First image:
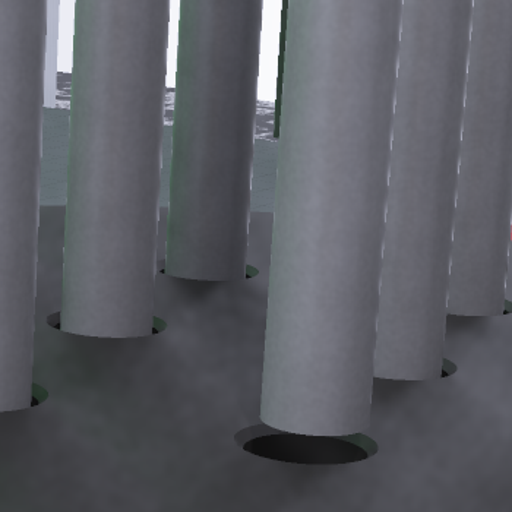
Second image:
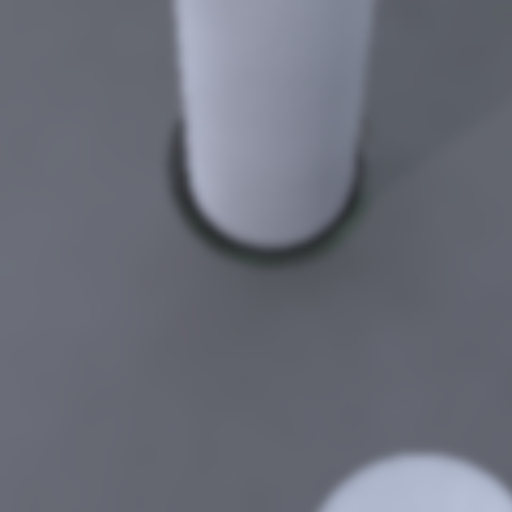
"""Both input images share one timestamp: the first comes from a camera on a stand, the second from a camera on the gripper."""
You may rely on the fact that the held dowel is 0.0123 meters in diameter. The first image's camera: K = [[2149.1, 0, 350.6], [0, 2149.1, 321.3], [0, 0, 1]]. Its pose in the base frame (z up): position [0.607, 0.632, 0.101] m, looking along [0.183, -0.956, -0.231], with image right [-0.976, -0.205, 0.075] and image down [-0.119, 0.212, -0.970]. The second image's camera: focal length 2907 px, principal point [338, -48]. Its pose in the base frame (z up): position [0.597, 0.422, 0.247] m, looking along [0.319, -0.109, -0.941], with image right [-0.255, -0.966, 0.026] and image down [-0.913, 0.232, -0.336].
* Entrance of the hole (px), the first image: [306, 442]
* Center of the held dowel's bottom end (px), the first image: [314, 420]
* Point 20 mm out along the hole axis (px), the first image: [318, 268]
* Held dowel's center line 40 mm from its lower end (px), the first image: [341, 62]
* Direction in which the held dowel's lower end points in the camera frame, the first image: [-0.08, 0.97, 0.23]
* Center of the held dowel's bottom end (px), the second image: [271, 166]
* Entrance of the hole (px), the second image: [273, 164]
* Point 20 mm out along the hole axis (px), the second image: [274, 88]
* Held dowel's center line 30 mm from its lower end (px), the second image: [273, 44]
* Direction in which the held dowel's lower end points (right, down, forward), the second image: [-0.03, 0.34, 0.94]
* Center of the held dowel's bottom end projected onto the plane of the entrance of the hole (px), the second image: [271, 176]
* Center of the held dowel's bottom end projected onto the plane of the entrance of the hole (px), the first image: [313, 444]
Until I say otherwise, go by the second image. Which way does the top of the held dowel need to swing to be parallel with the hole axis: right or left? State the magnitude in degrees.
0.0°
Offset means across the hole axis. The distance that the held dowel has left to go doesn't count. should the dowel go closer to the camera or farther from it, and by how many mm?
farther from the camera, 0.9 mm
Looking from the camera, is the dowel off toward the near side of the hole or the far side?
Near side
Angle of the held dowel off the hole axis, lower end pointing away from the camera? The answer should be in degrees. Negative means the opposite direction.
0.0
